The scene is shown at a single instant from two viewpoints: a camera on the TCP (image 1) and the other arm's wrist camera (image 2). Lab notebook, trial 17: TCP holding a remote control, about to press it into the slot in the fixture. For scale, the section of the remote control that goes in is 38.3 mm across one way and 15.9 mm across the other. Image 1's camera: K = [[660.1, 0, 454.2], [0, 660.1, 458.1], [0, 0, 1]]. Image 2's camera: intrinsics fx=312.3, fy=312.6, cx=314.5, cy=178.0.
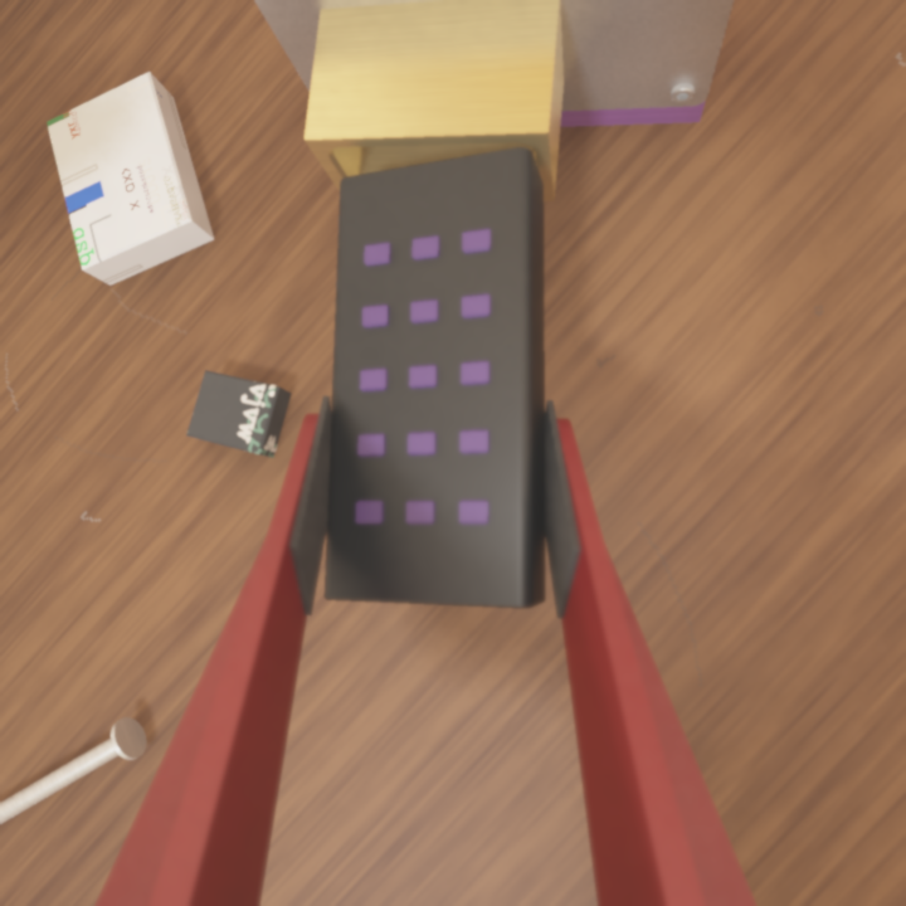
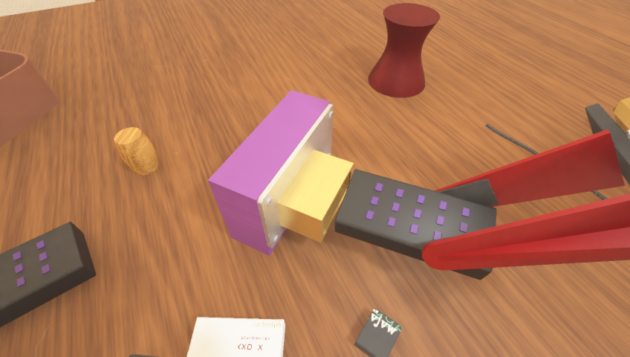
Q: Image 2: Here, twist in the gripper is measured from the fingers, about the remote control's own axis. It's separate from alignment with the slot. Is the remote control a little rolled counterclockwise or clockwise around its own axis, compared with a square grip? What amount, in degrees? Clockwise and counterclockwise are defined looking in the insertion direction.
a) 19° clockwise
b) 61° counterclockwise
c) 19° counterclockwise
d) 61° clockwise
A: c

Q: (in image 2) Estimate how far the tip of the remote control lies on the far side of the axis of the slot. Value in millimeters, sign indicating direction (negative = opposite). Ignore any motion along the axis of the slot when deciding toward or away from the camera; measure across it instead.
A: -0.5

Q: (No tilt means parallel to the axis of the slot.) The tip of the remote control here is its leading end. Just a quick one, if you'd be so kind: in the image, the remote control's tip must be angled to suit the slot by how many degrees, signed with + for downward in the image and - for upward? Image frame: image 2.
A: -4°

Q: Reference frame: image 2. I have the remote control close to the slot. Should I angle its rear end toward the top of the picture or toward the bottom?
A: Bottom

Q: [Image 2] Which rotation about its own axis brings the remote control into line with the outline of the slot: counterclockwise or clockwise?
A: clockwise

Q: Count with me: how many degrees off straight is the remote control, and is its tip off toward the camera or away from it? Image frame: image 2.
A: 3 degrees, toward the camera.

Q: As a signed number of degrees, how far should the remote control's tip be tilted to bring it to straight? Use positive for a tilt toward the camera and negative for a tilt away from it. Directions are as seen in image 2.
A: -3°

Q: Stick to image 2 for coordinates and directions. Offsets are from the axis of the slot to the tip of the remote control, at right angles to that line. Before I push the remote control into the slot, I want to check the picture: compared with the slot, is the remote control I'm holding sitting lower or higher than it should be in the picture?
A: higher

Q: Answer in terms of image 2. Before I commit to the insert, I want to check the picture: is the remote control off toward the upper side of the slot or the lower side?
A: It's off toward the upper side in the picture.

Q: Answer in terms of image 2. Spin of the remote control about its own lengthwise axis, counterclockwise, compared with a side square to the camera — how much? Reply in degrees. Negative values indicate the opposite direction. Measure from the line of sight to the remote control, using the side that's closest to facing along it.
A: -30
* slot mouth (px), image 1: (435, 172)
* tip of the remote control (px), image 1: (442, 183)
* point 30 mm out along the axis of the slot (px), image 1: (421, 315)
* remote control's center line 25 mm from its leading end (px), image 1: (440, 305)
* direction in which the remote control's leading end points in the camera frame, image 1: [0.01, -0.99, 0.13]
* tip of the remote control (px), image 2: (345, 199)
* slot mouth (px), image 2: (337, 202)
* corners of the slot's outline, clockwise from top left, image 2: (351, 170), (348, 187), (323, 235), (324, 219)
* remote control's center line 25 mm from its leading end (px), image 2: (386, 212)
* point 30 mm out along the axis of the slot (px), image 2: (385, 220)
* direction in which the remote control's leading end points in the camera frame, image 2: [-0.93, -0.28, 0.24]
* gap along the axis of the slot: 3.7 mm
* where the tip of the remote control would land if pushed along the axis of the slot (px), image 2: (339, 197)
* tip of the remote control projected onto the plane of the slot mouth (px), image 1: (443, 166)

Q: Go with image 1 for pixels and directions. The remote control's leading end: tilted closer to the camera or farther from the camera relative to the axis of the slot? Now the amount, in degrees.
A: 1° farther

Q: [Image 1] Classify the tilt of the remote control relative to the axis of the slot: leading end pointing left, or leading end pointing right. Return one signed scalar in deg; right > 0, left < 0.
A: -4

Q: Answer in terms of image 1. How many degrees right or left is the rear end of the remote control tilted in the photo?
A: 4° right.
